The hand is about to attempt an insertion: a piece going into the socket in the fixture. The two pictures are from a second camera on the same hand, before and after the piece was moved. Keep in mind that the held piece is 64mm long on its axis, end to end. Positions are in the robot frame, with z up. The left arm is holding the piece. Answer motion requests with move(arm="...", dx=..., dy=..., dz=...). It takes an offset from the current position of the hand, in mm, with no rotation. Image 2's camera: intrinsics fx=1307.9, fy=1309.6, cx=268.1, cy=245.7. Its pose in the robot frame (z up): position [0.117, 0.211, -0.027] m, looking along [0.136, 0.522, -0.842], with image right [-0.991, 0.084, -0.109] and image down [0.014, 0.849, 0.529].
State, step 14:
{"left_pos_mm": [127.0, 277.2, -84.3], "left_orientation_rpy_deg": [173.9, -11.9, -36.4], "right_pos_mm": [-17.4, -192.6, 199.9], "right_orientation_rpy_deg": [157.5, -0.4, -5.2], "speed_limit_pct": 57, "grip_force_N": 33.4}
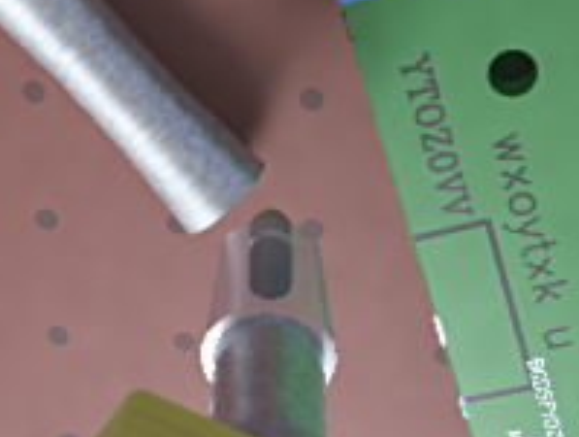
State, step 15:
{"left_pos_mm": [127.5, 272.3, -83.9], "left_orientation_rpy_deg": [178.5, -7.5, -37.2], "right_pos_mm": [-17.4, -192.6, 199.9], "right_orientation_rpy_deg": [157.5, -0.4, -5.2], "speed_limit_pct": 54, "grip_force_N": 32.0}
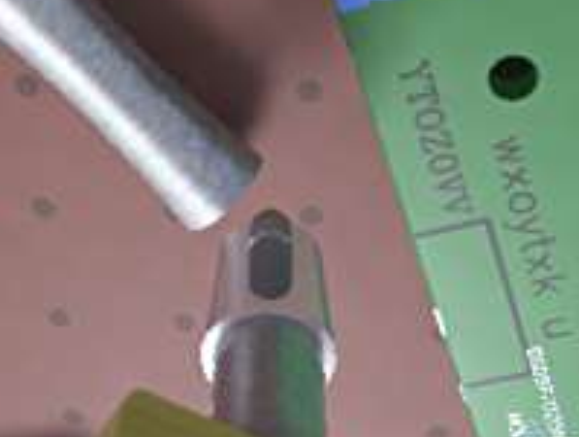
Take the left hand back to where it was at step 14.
move(arm="left", dx=-0.5, dy=4.9, dz=-0.4)
